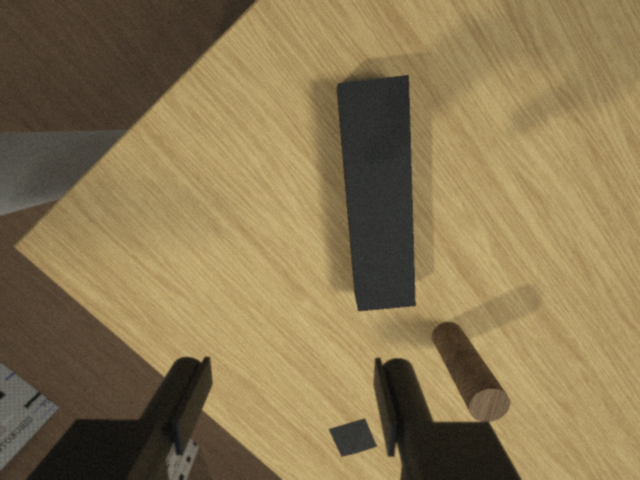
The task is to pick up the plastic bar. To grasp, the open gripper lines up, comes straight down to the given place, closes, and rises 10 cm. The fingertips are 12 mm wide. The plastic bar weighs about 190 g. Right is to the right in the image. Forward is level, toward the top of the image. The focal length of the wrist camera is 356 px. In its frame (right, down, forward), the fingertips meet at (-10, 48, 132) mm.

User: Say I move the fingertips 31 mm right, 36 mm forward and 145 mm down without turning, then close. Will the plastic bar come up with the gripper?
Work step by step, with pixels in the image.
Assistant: Open fingertips: (308, 198) and (390, 198)
Their height above the table: 14 mm
Way in: a finger hits the plastic bar at (412, 202).
Answer: No.

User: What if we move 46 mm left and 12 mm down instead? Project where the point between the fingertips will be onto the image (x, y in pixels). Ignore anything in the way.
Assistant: (181, 350)

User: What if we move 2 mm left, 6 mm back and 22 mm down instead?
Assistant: (293, 347)

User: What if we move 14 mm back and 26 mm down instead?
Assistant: (297, 357)

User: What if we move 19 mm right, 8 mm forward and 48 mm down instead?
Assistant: (338, 292)
